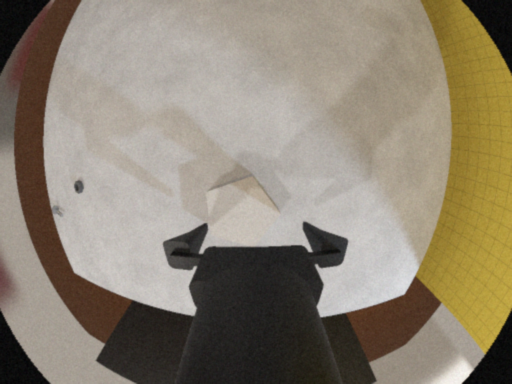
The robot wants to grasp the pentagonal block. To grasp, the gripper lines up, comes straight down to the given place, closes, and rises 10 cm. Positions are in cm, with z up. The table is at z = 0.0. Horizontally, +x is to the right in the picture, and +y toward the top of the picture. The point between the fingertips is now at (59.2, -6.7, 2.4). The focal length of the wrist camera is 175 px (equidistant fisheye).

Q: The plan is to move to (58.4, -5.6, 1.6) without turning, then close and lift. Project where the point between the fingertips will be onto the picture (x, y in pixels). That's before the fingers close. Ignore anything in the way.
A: (247, 214)

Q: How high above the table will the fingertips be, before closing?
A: 1.6 cm

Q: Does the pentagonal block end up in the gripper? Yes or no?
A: Yes
